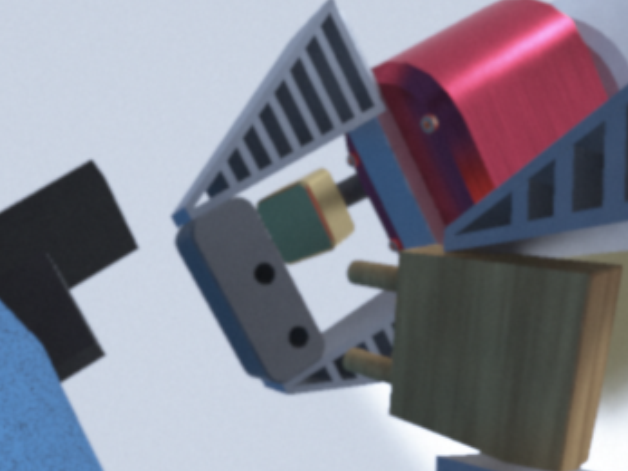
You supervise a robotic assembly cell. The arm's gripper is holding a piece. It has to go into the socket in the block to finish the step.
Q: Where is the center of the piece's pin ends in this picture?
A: (351, 316)
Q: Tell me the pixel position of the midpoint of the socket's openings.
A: (281, 305)
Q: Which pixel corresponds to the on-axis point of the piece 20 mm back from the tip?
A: (429, 335)
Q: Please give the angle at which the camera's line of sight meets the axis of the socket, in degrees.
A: 26
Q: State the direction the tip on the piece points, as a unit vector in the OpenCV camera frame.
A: [-0.56, -0.21, 0.80]
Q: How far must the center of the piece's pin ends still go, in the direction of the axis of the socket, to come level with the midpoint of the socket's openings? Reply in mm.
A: 31 mm
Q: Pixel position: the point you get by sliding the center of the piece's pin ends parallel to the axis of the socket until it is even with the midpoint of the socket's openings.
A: (288, 317)
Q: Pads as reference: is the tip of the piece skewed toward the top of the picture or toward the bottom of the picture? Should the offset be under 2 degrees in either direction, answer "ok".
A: up
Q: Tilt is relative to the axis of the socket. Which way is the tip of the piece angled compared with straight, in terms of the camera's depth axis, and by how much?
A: Toward the camera, 17°
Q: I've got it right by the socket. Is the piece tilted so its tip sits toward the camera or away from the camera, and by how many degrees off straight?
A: Tip toward the camera, 17°
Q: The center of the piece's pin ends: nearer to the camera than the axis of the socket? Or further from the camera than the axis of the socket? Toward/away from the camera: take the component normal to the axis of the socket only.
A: further
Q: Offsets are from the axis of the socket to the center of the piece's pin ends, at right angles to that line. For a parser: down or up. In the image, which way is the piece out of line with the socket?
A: down
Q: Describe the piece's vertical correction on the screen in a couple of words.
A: Move it up
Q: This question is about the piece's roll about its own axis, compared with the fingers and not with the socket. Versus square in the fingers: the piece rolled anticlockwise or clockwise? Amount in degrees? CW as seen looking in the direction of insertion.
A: 14 degrees anticlockwise
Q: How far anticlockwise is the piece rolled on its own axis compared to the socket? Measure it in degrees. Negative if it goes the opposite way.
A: -22
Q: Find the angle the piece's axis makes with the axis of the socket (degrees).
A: 21
